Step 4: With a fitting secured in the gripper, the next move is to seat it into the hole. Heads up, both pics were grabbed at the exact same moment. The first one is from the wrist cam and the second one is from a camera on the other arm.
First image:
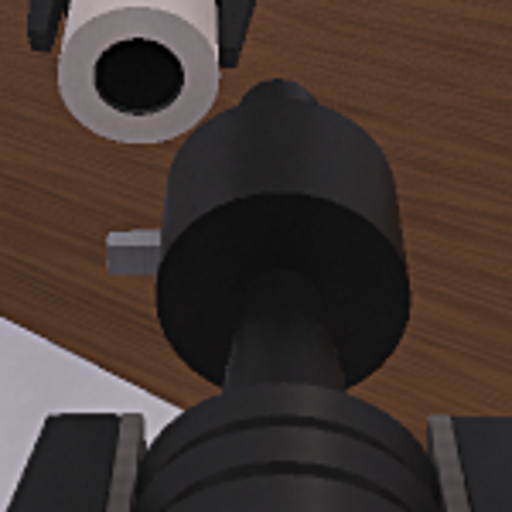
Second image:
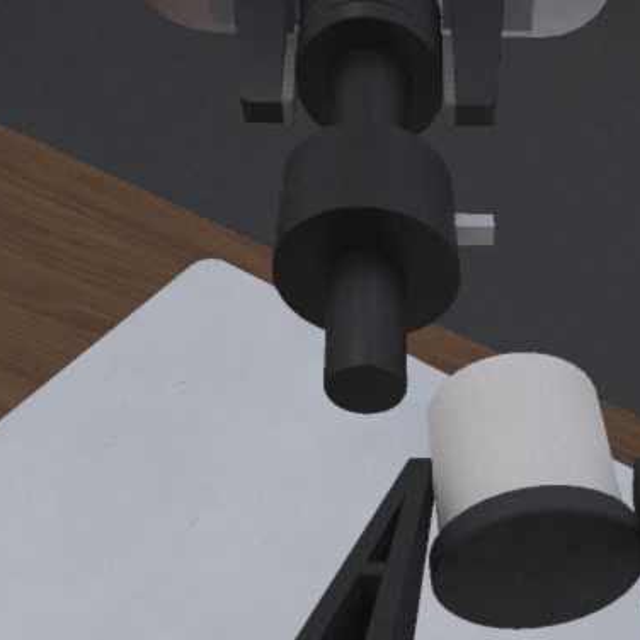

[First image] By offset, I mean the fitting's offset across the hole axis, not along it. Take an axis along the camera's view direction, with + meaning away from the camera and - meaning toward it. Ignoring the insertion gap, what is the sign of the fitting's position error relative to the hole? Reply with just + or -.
+

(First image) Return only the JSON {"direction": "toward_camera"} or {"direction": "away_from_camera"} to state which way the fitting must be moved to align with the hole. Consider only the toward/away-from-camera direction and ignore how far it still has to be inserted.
{"direction": "toward_camera"}
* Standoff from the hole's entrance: 8 mm
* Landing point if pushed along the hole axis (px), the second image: (368, 434)
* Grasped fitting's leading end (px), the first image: (278, 114)
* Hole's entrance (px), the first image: (138, 77)
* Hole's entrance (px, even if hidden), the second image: (512, 414)
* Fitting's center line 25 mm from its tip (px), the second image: (367, 257)

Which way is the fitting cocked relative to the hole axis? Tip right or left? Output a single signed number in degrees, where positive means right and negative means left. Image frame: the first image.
3.8
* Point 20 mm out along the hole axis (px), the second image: (494, 311)
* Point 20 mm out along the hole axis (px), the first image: (132, 163)
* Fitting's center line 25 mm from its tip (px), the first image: (280, 221)

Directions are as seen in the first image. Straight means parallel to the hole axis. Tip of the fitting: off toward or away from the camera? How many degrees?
Away, 5.4°

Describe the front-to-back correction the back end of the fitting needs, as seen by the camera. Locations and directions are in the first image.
Leaning away from the camera
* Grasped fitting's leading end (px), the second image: (365, 390)
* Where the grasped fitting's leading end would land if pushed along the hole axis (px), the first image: (274, 83)

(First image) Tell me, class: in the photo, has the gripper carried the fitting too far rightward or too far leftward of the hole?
It has carried it too far rightward.

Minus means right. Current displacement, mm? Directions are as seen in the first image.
-19 mm

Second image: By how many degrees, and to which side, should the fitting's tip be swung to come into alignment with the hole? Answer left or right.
4.1 degrees, right
